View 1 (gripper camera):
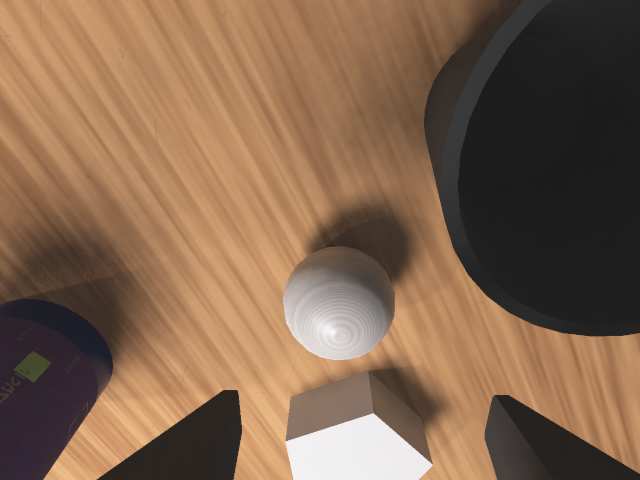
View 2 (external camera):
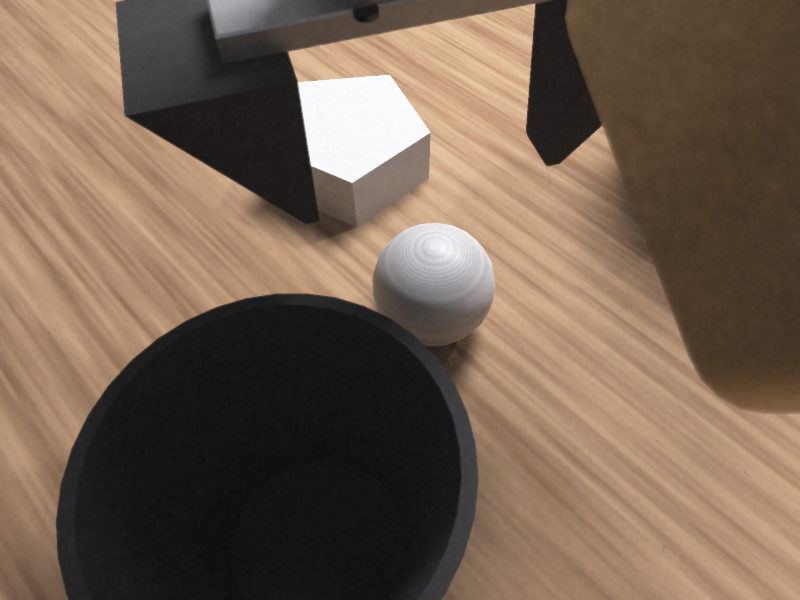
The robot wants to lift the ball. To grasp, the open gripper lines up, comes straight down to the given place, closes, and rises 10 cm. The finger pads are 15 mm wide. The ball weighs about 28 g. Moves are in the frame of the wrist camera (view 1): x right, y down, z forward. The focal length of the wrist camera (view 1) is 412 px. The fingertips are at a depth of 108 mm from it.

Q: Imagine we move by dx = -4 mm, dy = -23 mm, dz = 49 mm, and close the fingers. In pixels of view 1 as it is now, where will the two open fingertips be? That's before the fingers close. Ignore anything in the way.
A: (253, 296) and (424, 298)

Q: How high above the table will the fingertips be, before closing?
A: 30 mm

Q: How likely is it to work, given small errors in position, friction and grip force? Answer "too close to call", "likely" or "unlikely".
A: too close to call

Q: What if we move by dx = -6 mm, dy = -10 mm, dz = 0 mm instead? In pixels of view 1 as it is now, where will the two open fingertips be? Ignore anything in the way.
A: (218, 372) and (466, 377)

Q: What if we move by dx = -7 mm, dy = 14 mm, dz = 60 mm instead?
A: (251, 384) and (410, 387)
